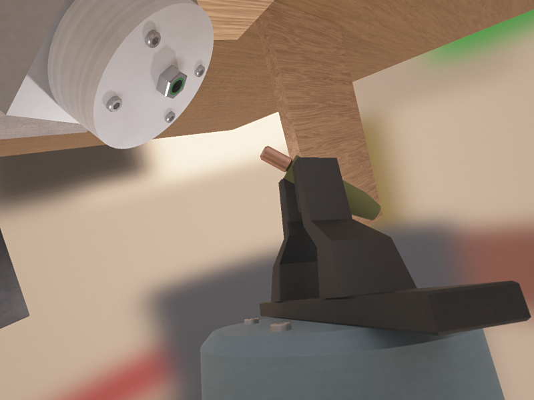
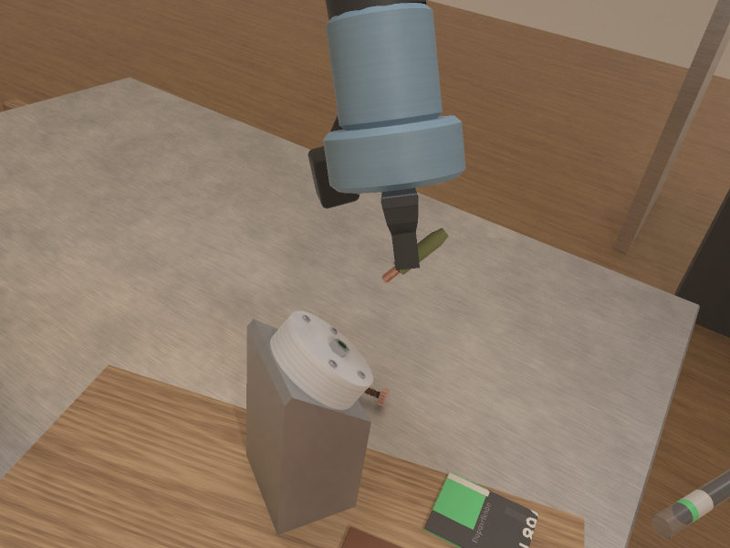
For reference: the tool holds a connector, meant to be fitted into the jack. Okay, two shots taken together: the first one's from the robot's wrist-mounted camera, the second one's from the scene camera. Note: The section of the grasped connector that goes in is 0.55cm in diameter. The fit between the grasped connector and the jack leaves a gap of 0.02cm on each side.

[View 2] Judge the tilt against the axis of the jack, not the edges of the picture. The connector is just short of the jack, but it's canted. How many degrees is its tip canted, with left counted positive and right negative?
+10°
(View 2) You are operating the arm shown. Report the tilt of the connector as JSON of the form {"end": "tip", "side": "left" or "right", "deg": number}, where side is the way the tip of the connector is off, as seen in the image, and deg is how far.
{"end": "tip", "side": "left", "deg": 10}
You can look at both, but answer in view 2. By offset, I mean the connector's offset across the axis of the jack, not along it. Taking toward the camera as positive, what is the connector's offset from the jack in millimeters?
-8.3 mm
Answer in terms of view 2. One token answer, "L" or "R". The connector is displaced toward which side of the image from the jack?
L
